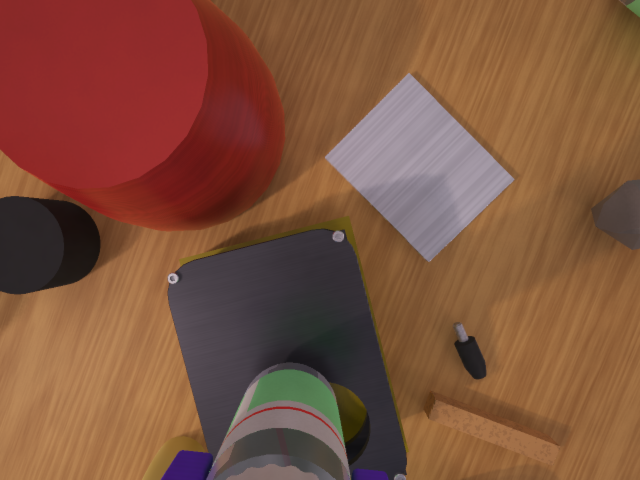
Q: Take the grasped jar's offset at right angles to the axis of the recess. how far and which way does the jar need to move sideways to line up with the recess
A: 15.2 mm right

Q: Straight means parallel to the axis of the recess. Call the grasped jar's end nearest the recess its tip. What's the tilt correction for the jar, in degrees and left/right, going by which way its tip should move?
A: 3° right

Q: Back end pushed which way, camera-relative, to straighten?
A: Away from the camera.

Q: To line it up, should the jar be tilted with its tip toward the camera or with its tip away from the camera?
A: Tilt it 4° with its tip toward the camera.

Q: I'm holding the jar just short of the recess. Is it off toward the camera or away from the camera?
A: It's off toward the camera.

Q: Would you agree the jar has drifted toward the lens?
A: Yes
